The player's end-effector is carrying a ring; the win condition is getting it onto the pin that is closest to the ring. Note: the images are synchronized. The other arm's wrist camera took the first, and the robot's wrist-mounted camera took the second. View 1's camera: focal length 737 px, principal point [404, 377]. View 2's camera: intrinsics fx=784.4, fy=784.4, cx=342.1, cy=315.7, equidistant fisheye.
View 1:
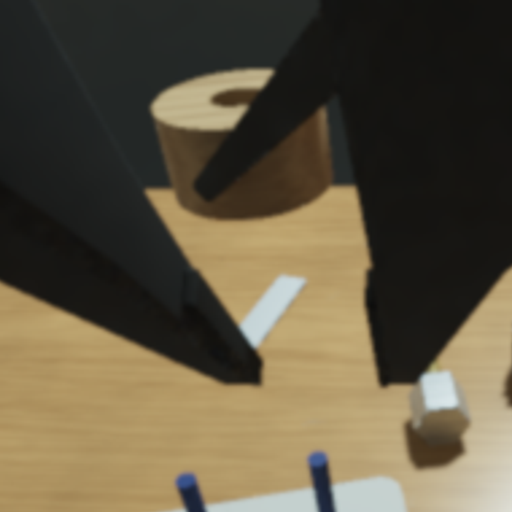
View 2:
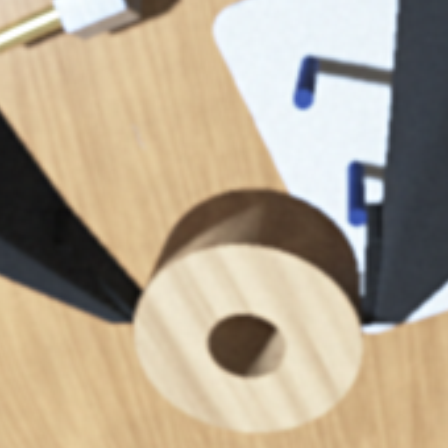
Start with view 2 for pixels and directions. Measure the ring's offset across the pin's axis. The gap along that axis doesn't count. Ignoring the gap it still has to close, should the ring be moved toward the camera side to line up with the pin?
Yes

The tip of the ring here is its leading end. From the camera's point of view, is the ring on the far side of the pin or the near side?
The far side

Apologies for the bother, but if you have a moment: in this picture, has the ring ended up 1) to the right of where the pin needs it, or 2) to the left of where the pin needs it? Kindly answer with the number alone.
2

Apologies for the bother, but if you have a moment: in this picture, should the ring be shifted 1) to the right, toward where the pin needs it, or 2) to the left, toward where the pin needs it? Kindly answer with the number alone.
1
